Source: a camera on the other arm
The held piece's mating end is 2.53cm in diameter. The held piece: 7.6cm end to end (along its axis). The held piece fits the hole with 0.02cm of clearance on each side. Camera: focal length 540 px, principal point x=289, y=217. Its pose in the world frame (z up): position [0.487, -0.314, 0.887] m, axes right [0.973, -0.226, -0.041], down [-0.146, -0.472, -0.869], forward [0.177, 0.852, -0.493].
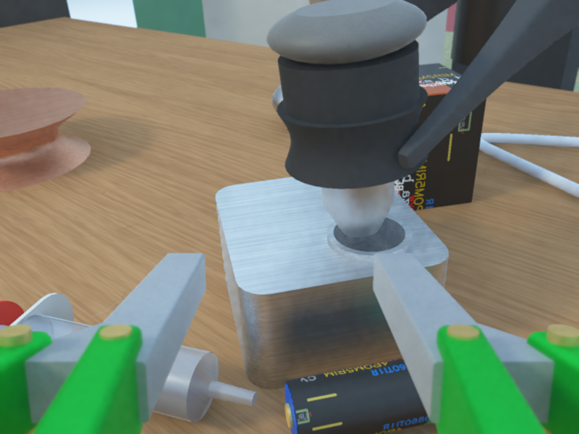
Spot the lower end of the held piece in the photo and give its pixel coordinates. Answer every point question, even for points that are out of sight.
x=360, y=227
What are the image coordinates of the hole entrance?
x=369, y=232
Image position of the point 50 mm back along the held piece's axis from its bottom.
x=350, y=92
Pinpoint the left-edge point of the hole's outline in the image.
x=333, y=230
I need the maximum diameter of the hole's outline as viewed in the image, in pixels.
72 px
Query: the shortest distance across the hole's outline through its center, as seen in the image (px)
37 px
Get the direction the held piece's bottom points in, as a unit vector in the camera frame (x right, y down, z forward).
[0.13, 0.86, 0.49]
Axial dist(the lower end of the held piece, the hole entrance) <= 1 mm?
Yes
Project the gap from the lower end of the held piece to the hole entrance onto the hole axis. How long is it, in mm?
0.8 mm
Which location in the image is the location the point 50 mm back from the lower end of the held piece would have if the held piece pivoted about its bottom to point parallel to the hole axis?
x=364, y=91
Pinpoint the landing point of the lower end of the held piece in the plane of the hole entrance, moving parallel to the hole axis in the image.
x=360, y=228
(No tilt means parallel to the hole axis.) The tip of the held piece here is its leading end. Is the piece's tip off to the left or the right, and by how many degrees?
The right, 5°
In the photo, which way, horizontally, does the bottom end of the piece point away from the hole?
Right
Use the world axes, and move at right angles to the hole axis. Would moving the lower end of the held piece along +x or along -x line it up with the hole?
+x
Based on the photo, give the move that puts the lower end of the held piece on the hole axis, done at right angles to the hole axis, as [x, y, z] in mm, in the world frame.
[2.2, -3.1, 0.0]
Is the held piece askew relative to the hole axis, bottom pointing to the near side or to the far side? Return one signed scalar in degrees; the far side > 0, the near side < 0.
1
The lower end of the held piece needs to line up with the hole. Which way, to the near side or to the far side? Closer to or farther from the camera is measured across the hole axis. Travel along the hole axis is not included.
Near side
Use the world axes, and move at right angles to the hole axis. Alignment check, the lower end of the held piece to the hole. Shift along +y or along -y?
-y
